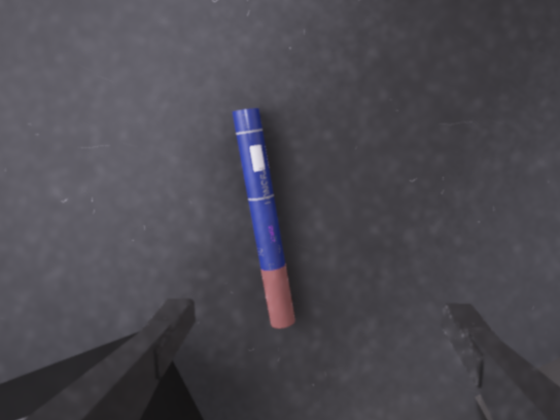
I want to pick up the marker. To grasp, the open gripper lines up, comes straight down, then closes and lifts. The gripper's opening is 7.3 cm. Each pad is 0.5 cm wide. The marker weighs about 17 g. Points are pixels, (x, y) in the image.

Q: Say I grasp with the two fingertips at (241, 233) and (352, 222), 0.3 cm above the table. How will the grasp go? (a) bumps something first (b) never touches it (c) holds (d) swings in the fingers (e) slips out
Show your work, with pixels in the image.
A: Way in: clear.
The fingers overlap it by 1.3 cm from their tips.
Width at the pads: 1.6 cm
Once gripped, the pads press on it about 10° from head-on.
Weight: about 17 g
Center of mass: (265, 222), 0.7 cm horizontally from the middle of where it's gripped
The pads can hold that.
Answer: c
